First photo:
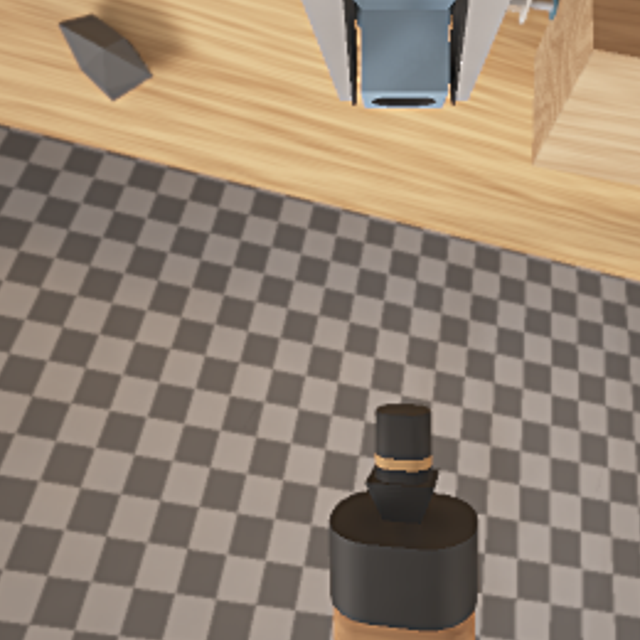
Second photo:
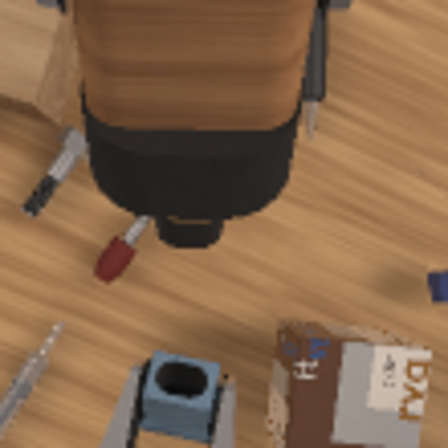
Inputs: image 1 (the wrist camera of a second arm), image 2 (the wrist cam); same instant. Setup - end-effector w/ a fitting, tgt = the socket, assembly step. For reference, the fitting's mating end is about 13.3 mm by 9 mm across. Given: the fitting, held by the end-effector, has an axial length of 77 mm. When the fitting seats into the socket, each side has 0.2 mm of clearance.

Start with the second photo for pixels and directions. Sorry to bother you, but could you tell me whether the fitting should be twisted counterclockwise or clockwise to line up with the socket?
Clockwise

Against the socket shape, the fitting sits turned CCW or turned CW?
CCW

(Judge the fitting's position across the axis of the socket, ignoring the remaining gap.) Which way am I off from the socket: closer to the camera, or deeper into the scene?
Deeper into the scene.

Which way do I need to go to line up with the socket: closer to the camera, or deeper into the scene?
Closer to the camera.

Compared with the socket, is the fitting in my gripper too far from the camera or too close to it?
It's too far from the camera.
